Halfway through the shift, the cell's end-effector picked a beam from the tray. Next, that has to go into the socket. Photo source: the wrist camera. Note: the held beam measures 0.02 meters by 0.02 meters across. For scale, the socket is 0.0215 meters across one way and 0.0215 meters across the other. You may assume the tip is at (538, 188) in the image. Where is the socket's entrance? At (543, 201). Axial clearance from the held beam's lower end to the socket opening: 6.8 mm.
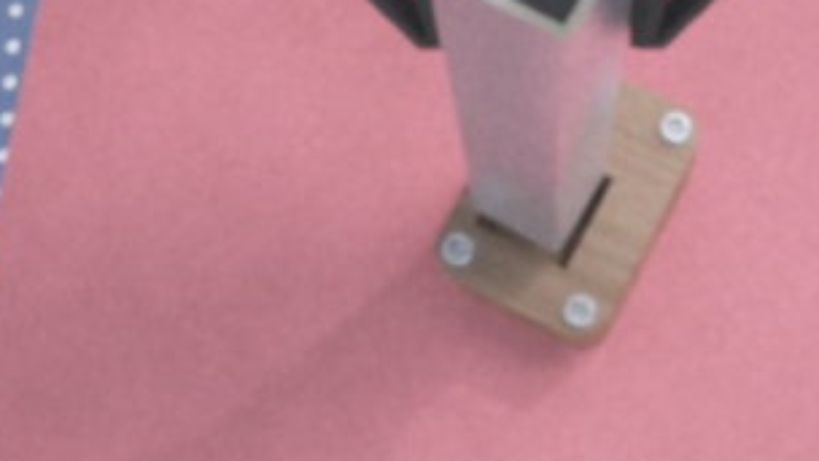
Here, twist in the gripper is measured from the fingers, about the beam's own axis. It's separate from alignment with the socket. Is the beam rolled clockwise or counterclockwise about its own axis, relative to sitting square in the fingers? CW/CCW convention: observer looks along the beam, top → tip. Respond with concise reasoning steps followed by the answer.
Across its tip, its midline runs from (495, 165) to (582, 211)
Square in the fingers, that would run from (488, 188) to (588, 188)
So it's rolled about 29° clockwise
=> Clockwise

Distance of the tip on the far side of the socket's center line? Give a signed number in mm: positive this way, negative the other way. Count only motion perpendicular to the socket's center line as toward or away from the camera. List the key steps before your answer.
Tip at (538, 188), socket at (543, 201)
Gap along the axis ≈ 6.8 mm
Pushed straight in, it lands at (541, 197)
Its miss has a component of 4.3 px to the far side
Scale that way ≈ 4.67 px/mm
Offset = 4.3 / 4.67 = 0.9 mm
=> 0.9

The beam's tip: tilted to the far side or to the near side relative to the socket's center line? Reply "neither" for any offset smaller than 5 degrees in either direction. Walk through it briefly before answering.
Tip at (538, 188)
50 mm back along its center line: (537, 74)
If it were straight, that would be at (507, 93)
The difference has a component of 9.3 px to the far side
At about 6.21 px/mm, that's 9.3 / 6.21 = 1.5 mm
Its top leans asin(1.5 / 50) = 2° that way, so its tip points to the near side
=> neither

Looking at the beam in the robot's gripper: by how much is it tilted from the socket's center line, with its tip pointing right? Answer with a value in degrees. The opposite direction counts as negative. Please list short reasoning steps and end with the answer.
Tip at (538, 188)
50 mm back along its center line: (537, 74)
If it were straight, that would be at (507, 93)
The difference has a component of 34.3 px right
At about 6.62 px/mm, that's 34.3 / 6.62 = 5.2 mm
Its top leans asin(5.2 / 50) = 6° that way, so its tip points left
=> -6
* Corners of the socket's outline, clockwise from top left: (522, 134), (614, 178), (565, 270), (473, 224)
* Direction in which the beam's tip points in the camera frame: [0.00, 0.24, 0.97]
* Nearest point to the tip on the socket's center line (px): (540, 192)
